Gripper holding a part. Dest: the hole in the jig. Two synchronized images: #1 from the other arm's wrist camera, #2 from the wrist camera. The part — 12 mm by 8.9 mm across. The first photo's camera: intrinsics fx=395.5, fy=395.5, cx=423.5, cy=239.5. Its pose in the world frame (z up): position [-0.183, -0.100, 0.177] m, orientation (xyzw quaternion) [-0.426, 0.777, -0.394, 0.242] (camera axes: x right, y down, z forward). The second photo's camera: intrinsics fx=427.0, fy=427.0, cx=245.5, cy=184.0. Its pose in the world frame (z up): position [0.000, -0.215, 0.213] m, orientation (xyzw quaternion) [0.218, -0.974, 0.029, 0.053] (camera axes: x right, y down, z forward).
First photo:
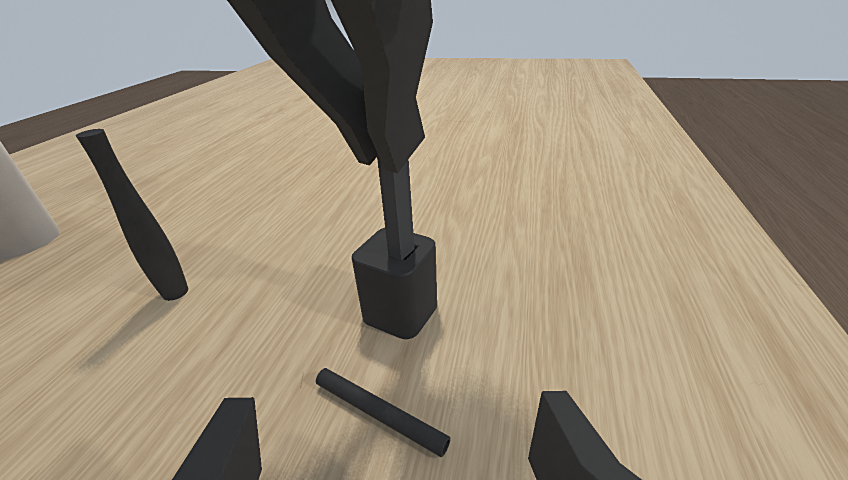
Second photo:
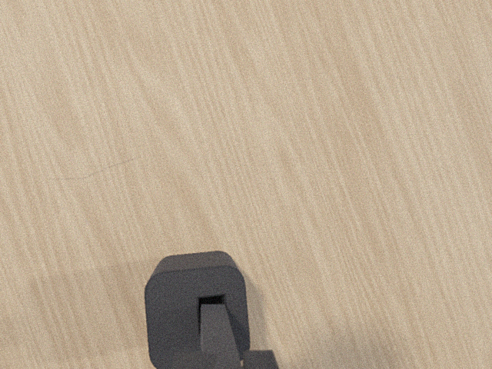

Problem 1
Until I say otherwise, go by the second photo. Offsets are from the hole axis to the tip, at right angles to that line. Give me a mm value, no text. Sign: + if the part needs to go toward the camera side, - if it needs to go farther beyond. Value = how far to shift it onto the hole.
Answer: 2
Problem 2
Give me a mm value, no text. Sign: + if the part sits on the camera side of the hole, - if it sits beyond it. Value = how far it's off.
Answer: -2
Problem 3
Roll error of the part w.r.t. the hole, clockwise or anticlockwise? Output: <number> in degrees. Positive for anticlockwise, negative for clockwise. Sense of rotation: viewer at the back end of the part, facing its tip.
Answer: -6
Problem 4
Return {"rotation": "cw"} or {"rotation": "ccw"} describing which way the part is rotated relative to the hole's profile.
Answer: {"rotation": "cw"}
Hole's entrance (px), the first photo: (403, 250)
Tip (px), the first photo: (401, 252)
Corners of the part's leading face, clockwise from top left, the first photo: (388, 255), (401, 244), (414, 249), (401, 260)
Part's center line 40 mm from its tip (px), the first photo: (395, 186)
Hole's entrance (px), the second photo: (212, 314)
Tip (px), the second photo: (212, 320)
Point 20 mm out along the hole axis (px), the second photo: (214, 330)
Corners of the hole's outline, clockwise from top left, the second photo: (197, 298), (224, 295), (227, 330), (200, 333)
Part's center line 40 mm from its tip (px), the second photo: (218, 359)
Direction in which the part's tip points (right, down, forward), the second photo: [-0.12, 0.03, 0.99]
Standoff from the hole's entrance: 0.000 m
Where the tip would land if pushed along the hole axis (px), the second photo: (212, 320)
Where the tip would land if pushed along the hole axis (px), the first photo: (401, 252)
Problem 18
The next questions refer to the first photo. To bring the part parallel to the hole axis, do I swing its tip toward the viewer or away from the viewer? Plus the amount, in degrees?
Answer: 0 degrees
